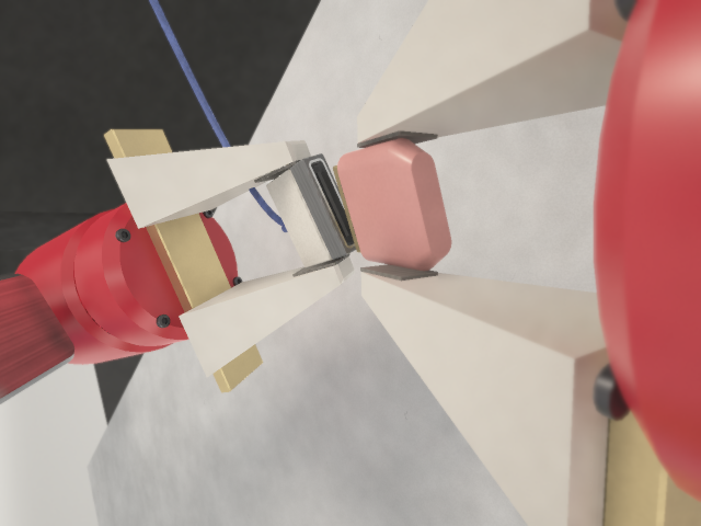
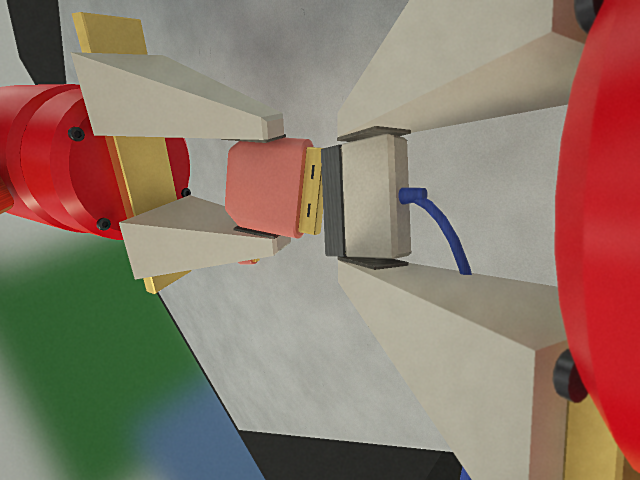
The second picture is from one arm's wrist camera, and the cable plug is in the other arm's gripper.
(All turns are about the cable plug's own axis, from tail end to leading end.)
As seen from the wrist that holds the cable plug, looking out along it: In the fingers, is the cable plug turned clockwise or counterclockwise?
Counterclockwise
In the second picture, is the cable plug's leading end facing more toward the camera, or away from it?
Toward
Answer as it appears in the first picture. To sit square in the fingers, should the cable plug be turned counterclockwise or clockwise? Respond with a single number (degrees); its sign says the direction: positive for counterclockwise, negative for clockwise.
-17
